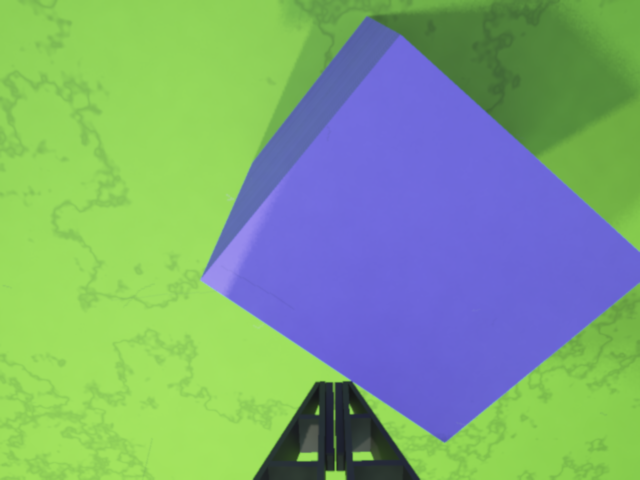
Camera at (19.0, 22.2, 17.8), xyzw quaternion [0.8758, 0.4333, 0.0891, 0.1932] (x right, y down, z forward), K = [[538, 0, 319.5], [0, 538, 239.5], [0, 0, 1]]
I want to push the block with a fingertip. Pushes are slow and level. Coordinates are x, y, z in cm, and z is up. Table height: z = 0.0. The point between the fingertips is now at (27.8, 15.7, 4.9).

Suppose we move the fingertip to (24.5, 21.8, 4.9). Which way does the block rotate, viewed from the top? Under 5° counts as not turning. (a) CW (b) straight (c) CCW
c
